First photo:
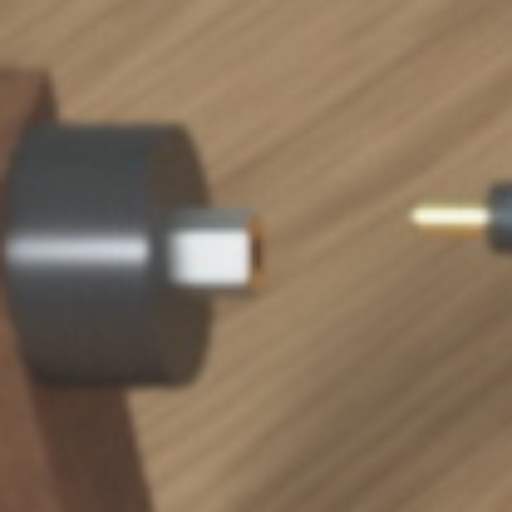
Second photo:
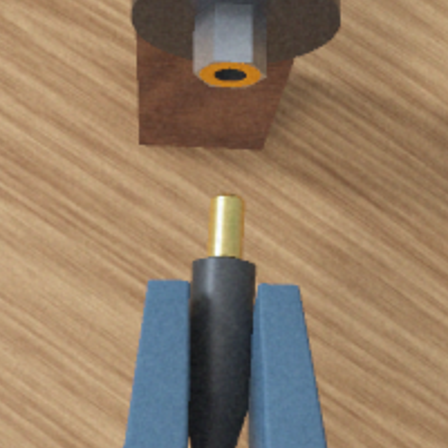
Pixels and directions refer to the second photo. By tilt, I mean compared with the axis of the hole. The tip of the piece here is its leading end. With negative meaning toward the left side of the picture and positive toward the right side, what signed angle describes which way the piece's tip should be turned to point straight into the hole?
-2°
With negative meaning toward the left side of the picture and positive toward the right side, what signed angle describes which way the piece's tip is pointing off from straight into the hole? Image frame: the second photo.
+2°
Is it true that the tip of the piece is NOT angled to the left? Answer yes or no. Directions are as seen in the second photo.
yes
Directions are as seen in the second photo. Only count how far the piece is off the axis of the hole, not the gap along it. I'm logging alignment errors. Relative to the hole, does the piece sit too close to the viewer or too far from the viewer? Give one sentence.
It sits too close to the viewer.
